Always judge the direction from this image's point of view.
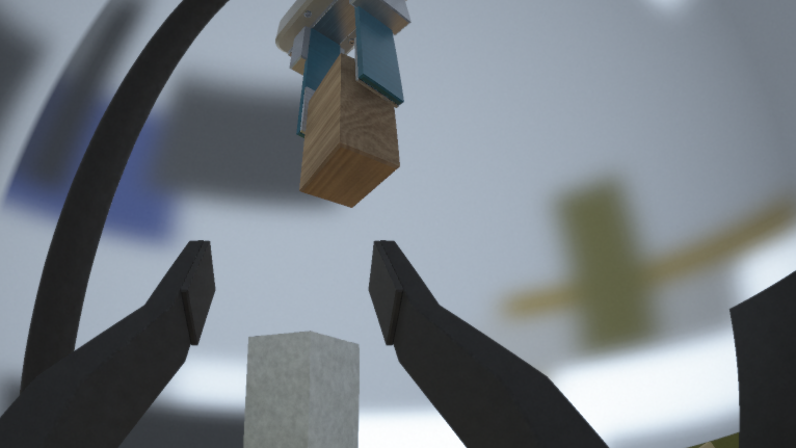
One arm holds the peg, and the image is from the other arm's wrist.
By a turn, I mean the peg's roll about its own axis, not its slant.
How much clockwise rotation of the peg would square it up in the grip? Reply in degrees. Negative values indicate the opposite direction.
10

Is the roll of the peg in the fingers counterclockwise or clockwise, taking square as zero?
Counterclockwise
